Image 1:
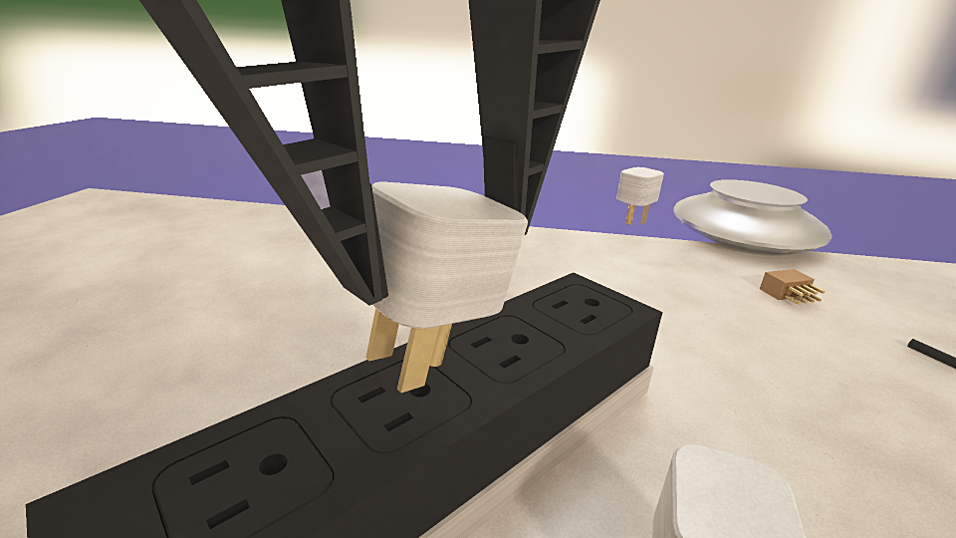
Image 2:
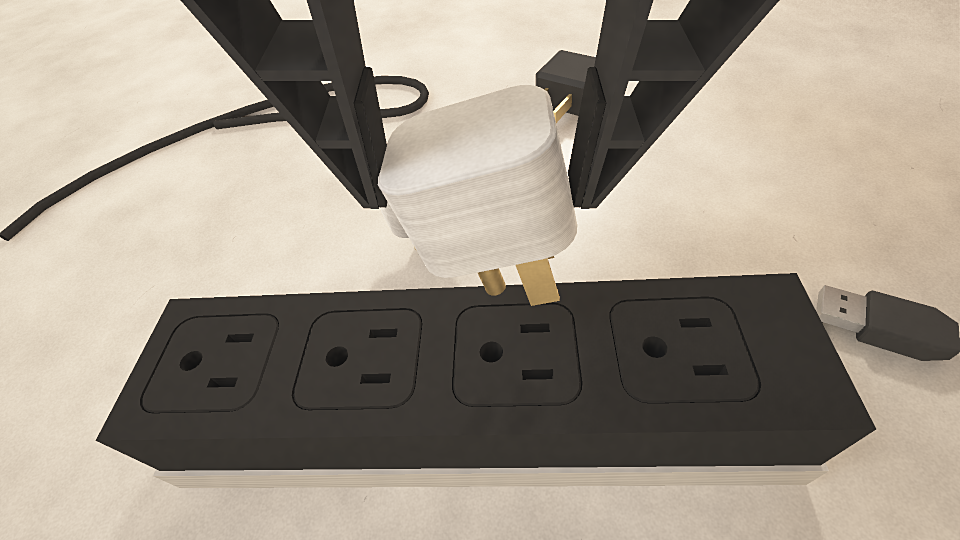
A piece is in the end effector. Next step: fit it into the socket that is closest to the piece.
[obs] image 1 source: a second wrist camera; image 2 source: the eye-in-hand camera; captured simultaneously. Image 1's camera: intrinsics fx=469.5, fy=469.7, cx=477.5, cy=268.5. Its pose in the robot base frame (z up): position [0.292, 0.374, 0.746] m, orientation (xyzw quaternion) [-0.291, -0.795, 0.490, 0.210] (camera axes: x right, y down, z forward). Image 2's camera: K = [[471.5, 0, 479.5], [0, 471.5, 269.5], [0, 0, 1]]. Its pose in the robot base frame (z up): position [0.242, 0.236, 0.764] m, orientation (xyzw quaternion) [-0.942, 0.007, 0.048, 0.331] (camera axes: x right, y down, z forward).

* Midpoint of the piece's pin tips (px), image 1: (412, 367)
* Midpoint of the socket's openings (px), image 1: (401, 399)
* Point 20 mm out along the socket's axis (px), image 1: (399, 334)
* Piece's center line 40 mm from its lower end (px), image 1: (451, 203)
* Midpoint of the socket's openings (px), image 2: (515, 351)
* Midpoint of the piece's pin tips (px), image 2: (521, 283)
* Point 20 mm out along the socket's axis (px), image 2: (511, 304)
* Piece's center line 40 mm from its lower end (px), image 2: (463, 136)
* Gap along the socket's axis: 16.2 mm
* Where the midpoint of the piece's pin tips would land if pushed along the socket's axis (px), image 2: (522, 322)
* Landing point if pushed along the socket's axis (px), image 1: (413, 420)
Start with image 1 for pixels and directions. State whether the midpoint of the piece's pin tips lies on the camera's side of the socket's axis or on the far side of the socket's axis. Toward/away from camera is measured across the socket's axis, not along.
Camera's side
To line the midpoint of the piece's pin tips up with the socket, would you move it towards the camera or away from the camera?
Away
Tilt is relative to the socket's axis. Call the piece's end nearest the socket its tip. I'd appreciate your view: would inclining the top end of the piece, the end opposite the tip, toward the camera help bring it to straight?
Yes
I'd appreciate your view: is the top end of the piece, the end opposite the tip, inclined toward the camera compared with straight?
No
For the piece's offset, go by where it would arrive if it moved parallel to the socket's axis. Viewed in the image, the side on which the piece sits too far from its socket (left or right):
Right
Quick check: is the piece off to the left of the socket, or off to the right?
It's off to the right.
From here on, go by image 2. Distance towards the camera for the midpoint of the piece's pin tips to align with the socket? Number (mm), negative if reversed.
8.3
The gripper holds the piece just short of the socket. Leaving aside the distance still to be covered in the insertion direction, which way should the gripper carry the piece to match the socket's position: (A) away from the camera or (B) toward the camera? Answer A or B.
B
